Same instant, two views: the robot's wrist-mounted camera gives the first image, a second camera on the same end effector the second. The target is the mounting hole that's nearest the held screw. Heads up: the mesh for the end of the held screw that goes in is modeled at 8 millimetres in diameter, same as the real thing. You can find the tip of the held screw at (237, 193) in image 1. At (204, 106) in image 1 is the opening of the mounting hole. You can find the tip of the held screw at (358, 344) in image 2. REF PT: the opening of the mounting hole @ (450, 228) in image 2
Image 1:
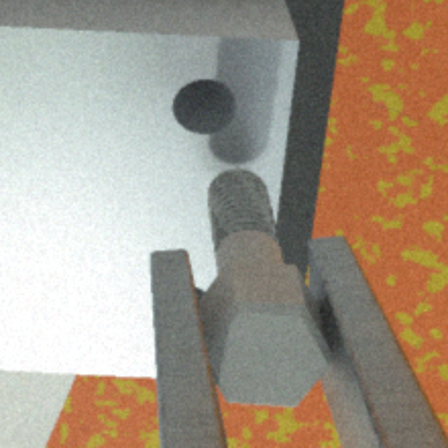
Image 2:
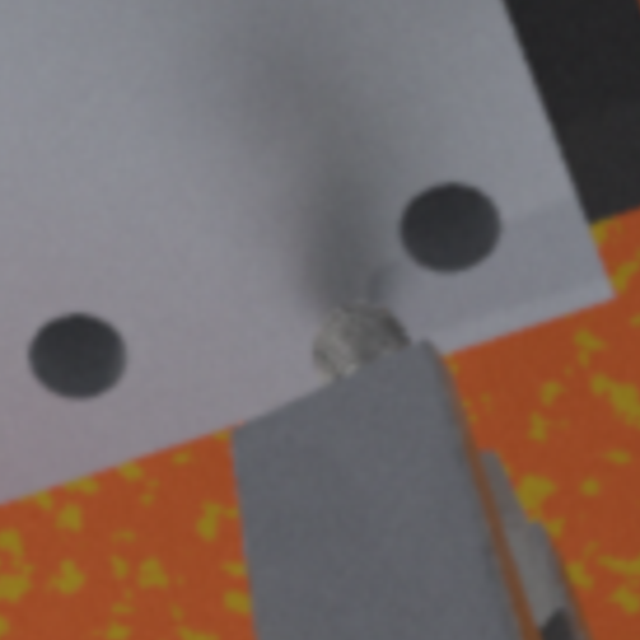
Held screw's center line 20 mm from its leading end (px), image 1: (254, 290)
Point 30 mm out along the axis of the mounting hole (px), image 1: (233, 263)
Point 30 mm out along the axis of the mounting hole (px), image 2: (531, 469)
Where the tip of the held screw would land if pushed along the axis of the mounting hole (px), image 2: (352, 314)
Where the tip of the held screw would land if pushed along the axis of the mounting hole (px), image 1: (233, 174)

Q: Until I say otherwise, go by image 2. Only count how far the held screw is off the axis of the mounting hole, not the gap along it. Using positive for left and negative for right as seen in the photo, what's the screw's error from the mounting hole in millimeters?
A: +9.6 mm

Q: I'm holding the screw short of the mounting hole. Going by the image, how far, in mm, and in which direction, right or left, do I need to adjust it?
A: 9.6 mm, right

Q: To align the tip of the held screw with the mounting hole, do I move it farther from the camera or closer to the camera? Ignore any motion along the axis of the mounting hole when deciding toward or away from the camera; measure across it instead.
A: Closer

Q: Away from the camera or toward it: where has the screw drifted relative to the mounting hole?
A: Away from it

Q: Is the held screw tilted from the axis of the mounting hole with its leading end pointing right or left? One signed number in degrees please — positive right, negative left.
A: -4.7

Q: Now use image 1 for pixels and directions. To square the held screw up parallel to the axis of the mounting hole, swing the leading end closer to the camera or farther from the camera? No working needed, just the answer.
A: Closer
